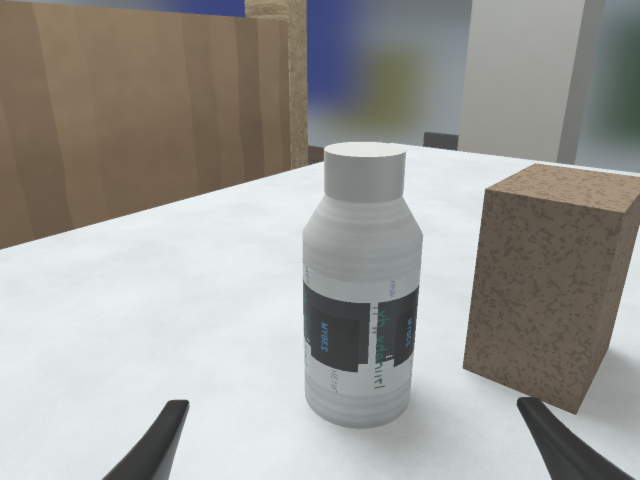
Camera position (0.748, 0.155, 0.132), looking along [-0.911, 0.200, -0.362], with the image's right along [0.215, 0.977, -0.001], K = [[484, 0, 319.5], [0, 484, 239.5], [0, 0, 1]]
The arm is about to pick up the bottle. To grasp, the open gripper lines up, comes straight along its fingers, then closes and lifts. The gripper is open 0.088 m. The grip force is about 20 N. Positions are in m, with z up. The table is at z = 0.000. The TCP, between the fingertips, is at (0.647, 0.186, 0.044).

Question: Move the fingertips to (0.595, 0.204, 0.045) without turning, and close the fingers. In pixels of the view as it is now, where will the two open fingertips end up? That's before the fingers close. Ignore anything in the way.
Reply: (243, 303) and (478, 302)

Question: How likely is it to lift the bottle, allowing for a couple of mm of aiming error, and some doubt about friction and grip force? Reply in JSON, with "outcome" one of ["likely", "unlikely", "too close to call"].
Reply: {"outcome": "likely"}

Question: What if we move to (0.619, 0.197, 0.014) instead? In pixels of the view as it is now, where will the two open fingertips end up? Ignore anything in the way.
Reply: (232, 415) and (484, 413)

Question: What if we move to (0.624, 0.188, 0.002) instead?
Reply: (208, 458) and (463, 456)
